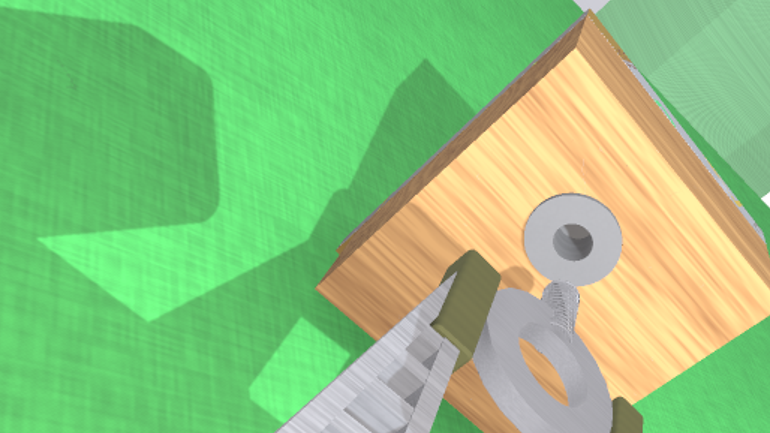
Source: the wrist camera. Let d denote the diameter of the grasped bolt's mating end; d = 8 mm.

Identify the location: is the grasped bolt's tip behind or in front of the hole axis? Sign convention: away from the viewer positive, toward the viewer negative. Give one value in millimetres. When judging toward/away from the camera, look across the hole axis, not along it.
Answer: +2.5

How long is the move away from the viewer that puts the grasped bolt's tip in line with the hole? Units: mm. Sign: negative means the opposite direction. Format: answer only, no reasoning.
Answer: -2.5
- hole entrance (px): (572, 242)
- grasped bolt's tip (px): (561, 296)
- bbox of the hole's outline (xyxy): [552, 223, 593, 261]
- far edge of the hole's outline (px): (569, 260)
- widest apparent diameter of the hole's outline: 40 px
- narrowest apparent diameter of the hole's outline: 37 px
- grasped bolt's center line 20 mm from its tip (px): (550, 347)
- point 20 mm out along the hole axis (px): (565, 283)
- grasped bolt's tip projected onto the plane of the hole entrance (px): (570, 252)
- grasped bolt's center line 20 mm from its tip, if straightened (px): (551, 347)
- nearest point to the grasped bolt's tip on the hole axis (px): (564, 285)
